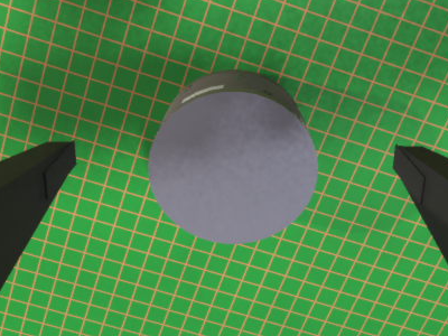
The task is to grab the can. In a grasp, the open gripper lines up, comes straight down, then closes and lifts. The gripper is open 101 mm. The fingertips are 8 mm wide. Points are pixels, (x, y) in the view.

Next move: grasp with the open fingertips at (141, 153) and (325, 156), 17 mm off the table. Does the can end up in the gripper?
Yes
